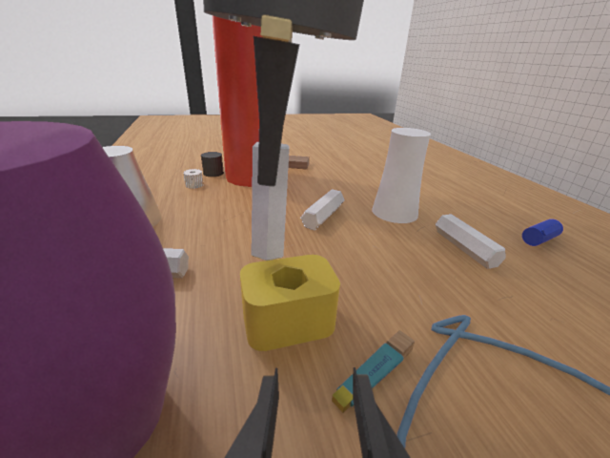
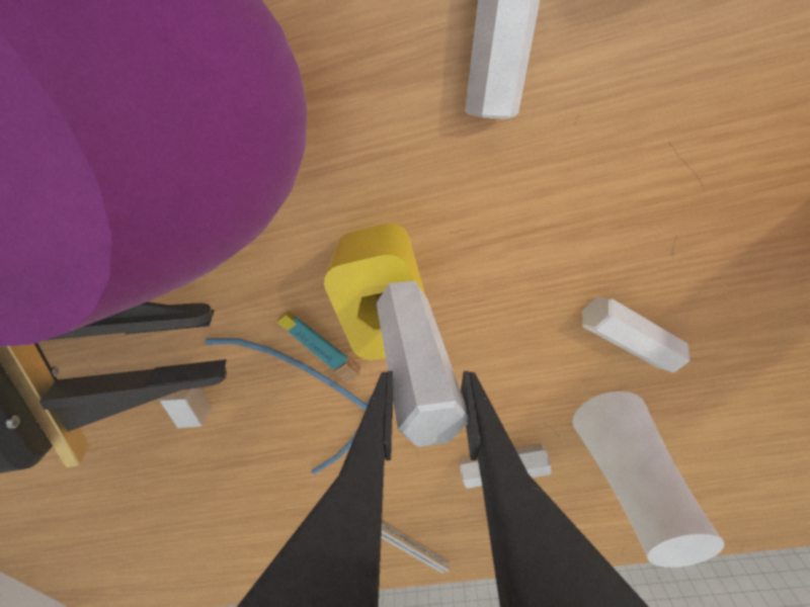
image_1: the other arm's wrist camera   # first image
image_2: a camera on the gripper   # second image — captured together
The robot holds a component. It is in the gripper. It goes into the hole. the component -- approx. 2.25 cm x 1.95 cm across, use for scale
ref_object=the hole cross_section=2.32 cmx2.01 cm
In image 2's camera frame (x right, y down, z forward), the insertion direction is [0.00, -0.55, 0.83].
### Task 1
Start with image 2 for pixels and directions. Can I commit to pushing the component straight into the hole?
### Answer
Not yet. Tilt the component's back end 9° left, pivoting on its tip. Roll it 15° counterclockwise, as seen from its back end. Shift the component 10 mm left and 14 mm farther from the camera. Then slide it straight in.
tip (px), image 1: (267, 253)
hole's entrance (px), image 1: (289, 276)
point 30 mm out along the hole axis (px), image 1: (289, 235)
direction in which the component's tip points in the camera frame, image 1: [-0.08, 0.94, 0.35]
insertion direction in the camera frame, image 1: [-0.04, 0.87, 0.49]
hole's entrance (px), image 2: (379, 312)
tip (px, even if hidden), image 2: (401, 299)
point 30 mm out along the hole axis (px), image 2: (375, 353)
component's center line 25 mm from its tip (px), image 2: (411, 336)
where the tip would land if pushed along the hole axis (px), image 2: (401, 288)
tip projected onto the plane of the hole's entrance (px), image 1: (268, 265)
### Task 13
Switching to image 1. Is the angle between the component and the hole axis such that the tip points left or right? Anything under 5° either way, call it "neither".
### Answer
neither
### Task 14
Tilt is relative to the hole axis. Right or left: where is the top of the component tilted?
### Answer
right
